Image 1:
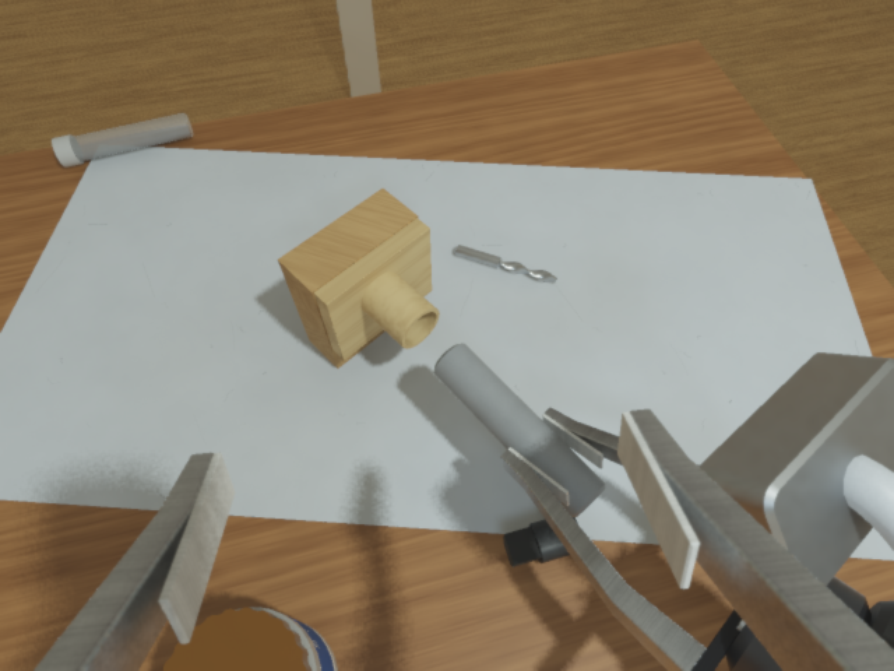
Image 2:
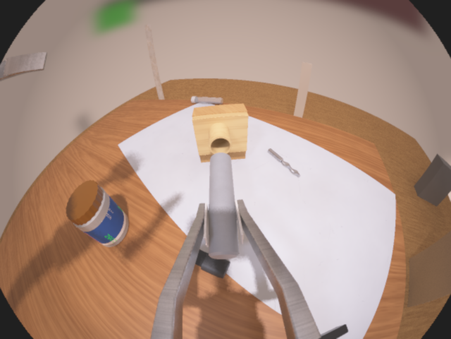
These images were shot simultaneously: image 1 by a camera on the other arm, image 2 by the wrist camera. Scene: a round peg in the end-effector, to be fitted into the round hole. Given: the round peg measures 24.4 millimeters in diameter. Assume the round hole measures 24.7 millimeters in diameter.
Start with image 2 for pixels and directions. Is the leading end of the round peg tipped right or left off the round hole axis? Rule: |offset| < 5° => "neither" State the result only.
neither
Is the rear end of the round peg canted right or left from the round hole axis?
Left
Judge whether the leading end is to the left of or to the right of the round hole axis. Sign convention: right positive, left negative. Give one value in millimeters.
-1.3
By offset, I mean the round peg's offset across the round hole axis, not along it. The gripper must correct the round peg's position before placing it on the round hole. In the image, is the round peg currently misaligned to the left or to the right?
To the left
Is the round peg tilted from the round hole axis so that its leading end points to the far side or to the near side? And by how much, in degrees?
Near side, 2.9°
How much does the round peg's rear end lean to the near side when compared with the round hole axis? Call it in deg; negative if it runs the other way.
-2.9
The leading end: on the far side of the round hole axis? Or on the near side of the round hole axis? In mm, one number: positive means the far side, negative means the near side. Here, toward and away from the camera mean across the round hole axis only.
1.4
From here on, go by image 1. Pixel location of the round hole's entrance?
(421, 328)
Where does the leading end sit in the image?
(447, 357)
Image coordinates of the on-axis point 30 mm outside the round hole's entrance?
(457, 361)
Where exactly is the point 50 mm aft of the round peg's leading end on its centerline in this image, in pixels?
(510, 420)
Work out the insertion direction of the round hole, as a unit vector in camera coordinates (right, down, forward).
[-0.70, -0.62, 0.36]
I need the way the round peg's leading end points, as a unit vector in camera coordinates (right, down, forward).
[-0.67, -0.67, 0.33]
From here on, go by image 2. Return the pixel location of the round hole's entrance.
(220, 146)
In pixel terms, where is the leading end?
(220, 159)
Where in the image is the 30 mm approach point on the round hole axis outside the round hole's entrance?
(222, 162)
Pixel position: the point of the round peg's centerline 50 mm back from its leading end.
(221, 195)
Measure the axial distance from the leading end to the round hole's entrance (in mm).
23.5 mm
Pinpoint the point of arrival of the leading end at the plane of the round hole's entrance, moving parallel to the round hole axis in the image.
(219, 147)
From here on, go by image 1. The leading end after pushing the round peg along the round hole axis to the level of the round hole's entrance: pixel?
(419, 331)
